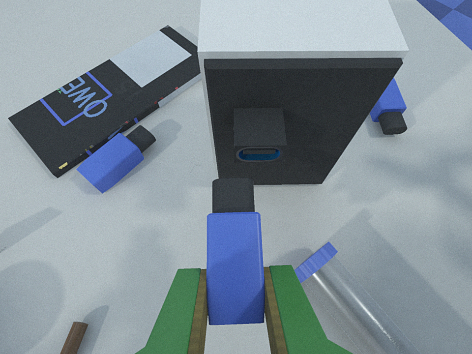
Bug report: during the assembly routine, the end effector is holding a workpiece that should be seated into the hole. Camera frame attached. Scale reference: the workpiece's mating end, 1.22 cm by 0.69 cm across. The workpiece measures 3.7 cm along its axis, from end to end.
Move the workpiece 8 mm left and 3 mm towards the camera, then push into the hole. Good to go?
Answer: Not yet. That move goes the wrong way. Tilt the workpiece's tail end 7.7° towards the camera, pivoting on its leading end. Shift the workpiece 8 mm right and 3 mm towards the camera. Then slide it straight in.
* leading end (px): (232, 181)
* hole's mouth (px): (259, 154)
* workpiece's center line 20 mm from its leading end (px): (234, 250)
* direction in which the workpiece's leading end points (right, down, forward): [-0.03, -0.95, 0.32]
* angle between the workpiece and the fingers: 53.5°
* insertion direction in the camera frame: [-0.02, -0.90, 0.44]
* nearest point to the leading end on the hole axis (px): (260, 176)
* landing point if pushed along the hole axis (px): (232, 159)
